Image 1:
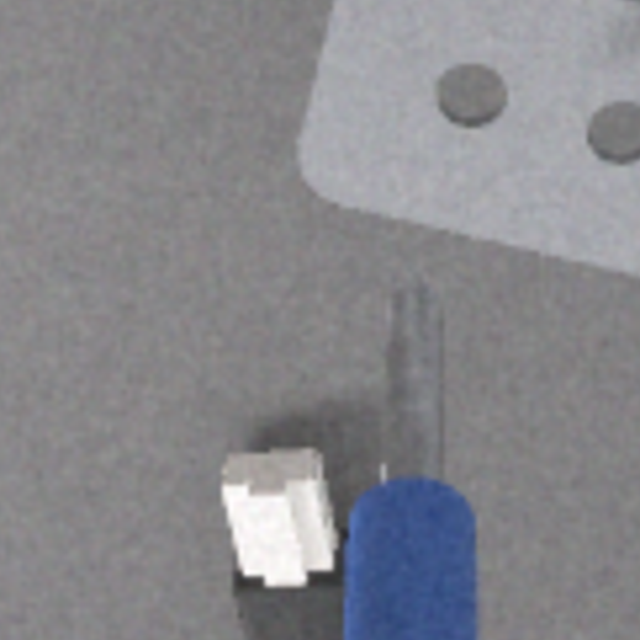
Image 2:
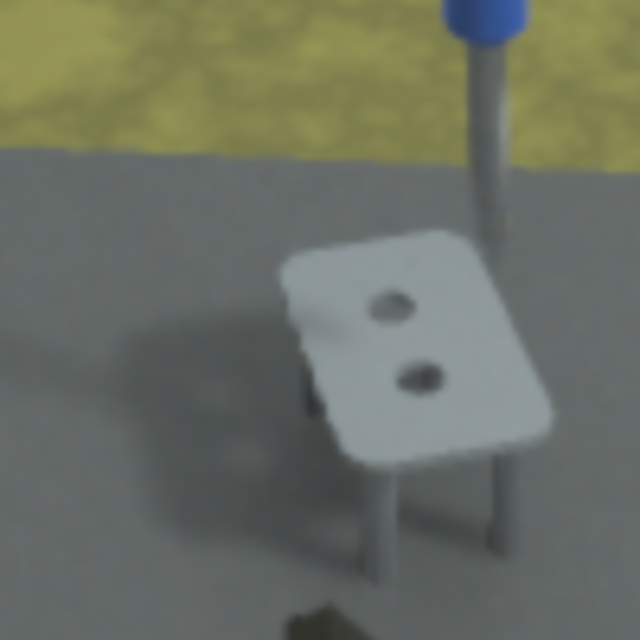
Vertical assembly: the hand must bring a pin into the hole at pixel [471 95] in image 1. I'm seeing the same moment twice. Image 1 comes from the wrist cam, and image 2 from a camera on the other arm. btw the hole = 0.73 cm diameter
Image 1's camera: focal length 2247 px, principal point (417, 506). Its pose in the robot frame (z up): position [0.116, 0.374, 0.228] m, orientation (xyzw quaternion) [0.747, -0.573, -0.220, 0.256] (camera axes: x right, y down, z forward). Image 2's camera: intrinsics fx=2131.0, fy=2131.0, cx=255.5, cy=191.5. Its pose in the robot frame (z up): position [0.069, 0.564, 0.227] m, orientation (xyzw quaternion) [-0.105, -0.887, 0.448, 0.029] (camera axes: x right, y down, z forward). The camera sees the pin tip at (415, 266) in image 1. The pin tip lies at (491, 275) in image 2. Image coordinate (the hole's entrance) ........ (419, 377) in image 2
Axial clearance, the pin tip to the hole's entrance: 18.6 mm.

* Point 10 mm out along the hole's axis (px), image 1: (469, 147)
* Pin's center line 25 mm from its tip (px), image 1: (413, 418)
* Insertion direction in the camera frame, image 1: [0.04, -0.63, 0.77]
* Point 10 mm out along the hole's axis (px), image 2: (420, 323)
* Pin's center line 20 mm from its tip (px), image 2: (488, 154)
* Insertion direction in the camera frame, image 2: [0.04, 0.80, 0.60]
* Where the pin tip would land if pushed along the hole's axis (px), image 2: (488, 379)
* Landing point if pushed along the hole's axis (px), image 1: (422, 166)

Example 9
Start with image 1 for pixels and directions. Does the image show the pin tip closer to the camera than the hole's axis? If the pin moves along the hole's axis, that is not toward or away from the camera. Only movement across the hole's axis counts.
No

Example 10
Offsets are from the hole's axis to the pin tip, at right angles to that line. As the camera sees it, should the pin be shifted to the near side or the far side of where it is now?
the near side

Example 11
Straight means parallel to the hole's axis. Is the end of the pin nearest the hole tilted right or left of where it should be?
left

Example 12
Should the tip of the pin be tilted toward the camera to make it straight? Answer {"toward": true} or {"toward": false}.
{"toward": true}

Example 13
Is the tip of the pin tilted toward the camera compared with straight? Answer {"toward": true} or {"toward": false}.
{"toward": false}

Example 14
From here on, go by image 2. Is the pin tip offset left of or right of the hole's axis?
Right

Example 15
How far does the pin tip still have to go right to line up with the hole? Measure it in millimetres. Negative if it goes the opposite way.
-9.6
